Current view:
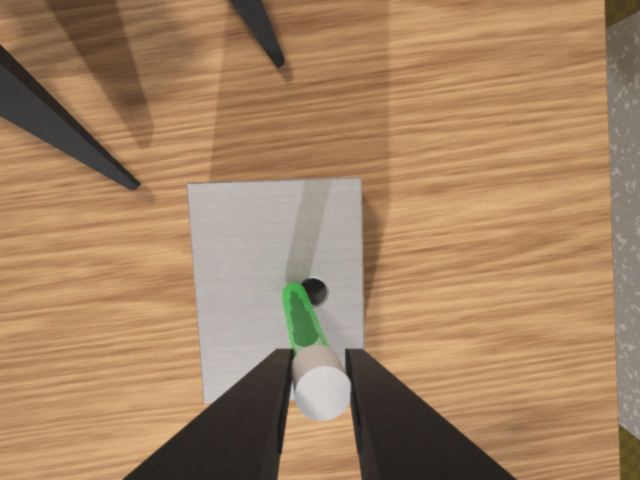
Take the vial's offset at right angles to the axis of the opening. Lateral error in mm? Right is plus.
-8.6 mm

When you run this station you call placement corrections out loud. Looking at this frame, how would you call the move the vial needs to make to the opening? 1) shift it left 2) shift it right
2

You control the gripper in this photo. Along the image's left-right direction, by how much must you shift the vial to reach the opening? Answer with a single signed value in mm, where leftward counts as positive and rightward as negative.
-8.6 mm

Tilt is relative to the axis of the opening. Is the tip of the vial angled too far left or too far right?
Too far left
